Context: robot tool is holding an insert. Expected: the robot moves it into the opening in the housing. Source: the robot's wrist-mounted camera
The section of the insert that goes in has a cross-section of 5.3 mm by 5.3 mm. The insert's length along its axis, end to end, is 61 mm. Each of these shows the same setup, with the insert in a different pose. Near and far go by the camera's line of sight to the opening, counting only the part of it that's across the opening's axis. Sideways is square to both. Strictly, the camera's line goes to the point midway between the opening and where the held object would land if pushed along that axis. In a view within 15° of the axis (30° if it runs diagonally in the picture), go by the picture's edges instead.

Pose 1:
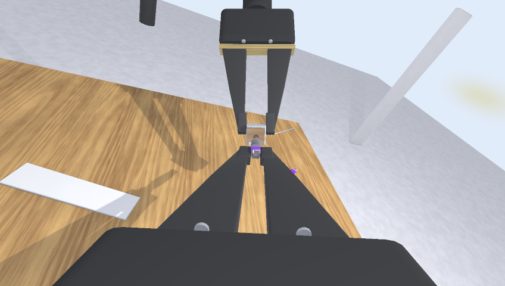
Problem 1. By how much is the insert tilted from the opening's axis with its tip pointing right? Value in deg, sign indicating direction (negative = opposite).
0
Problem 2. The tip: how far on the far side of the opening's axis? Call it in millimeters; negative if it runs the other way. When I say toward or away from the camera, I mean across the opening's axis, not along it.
-1.5
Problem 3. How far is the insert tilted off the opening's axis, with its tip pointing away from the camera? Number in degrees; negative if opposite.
+4
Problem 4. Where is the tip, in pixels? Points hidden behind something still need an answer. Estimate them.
x=255, y=139
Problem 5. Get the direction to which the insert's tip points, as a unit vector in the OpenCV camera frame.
[0.02, -0.26, 0.97]

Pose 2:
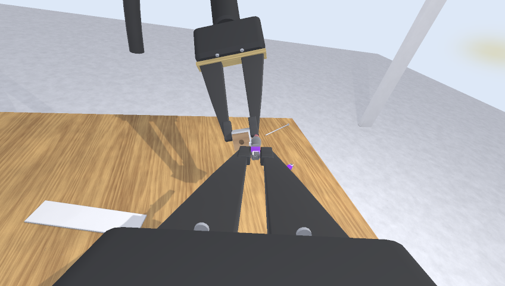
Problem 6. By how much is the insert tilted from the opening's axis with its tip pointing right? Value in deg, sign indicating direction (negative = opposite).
0
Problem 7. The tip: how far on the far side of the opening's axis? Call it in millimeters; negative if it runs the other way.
-16.4
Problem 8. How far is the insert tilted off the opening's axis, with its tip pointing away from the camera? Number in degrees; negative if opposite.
0
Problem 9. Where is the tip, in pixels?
x=256, y=136
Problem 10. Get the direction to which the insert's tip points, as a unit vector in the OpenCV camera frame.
[0.03, -0.32, 0.95]

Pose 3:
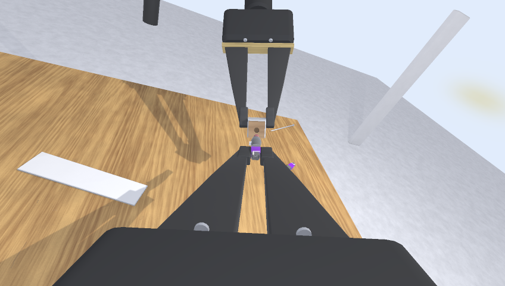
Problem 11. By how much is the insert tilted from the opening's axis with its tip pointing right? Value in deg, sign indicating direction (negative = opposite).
0
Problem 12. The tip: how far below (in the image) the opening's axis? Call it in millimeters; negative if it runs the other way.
0.0
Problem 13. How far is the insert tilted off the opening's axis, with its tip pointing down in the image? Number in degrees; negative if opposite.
0
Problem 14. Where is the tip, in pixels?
x=256, y=136
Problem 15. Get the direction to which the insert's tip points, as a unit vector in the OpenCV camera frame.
[0.03, -0.32, 0.95]

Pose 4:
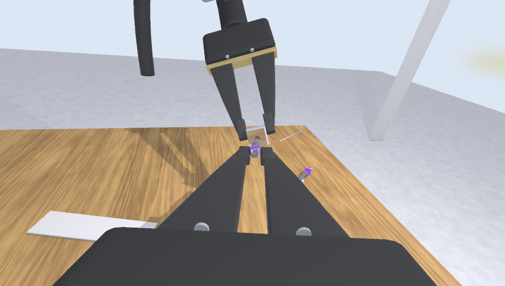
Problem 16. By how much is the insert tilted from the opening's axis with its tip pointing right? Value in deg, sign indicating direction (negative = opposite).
0
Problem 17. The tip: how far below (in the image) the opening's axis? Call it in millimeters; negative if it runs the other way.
+0.1
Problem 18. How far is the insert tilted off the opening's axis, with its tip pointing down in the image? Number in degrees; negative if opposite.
0
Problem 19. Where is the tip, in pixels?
x=256, y=140
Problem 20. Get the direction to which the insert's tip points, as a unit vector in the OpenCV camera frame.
[0.05, -0.22, 0.97]

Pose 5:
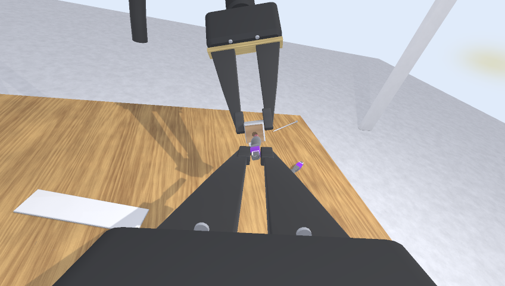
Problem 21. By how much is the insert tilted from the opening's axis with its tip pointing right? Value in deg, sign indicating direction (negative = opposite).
0
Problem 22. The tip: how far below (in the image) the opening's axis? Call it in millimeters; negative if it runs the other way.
-0.5
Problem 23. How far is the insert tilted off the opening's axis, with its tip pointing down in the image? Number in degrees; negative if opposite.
0
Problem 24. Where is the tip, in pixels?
x=256, y=136
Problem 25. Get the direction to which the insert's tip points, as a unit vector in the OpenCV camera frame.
[0.03, -0.32, 0.95]

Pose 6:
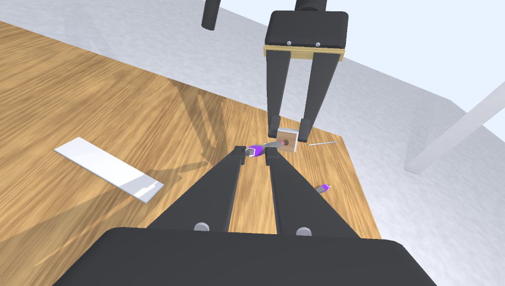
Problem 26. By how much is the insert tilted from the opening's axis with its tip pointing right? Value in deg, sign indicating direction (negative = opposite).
+20
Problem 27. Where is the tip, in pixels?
x=282, y=143
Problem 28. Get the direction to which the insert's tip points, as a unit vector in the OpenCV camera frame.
[0.57, -0.15, 0.81]
